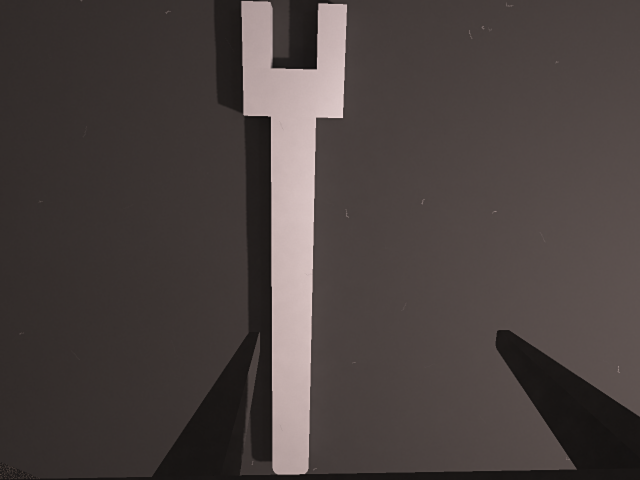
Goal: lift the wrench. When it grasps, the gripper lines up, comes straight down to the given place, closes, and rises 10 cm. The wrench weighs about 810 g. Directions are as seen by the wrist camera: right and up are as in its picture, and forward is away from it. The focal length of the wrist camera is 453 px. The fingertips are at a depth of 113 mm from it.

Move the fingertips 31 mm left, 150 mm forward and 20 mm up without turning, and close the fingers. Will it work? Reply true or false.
true

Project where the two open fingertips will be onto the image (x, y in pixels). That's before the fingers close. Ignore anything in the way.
(240, 248) and (342, 248)
